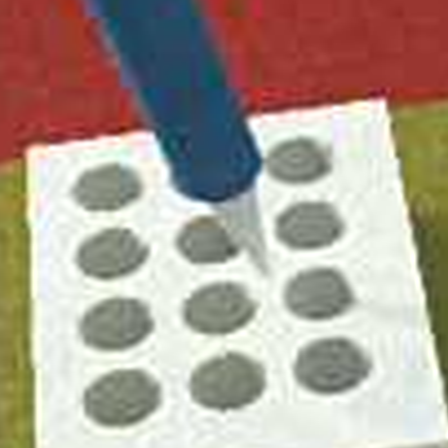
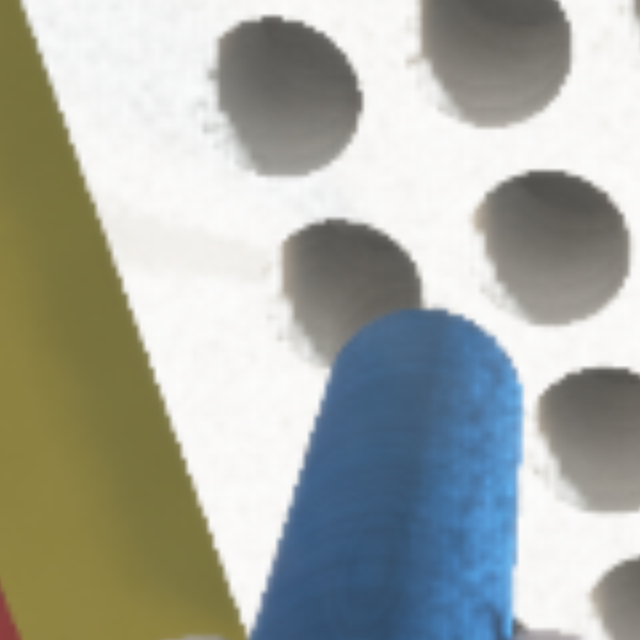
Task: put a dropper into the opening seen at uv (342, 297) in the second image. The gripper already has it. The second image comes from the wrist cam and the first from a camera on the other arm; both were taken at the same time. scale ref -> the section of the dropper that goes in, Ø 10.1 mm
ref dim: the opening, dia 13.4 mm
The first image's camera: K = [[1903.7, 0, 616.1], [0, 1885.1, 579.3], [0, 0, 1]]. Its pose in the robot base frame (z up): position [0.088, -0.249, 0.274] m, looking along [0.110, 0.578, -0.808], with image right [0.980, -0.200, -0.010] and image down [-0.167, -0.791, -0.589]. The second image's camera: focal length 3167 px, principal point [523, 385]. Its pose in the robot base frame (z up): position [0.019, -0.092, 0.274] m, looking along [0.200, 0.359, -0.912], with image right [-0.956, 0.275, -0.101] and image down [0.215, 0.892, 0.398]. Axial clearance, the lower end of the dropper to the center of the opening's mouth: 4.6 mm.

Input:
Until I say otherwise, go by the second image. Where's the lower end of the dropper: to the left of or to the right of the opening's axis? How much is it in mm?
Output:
8 mm right
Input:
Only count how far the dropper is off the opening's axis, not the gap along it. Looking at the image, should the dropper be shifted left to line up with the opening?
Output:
Yes
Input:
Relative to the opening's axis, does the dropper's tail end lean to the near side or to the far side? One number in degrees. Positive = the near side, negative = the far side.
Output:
11
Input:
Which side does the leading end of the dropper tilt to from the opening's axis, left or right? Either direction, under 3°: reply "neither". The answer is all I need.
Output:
neither
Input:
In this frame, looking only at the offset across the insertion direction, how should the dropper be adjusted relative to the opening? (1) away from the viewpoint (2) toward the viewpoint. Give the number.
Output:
1
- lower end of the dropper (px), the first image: [267, 273]
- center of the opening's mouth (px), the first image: [320, 293]
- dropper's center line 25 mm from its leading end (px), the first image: [224, 180]
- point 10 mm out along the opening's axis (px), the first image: [312, 250]
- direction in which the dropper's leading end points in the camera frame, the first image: [0.11, 0.45, 0.89]
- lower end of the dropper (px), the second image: [439, 316]
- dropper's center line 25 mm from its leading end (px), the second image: [425, 394]
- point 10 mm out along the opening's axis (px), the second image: [323, 344]
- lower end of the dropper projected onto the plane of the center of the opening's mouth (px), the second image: [446, 294]
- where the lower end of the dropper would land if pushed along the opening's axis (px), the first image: [271, 292]
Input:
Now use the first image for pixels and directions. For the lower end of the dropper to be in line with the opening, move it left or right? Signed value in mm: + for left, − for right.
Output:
-8
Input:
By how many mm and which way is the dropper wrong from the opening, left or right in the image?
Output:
8 mm left
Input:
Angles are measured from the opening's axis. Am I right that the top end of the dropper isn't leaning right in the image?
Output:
Yes
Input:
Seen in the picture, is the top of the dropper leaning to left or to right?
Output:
left
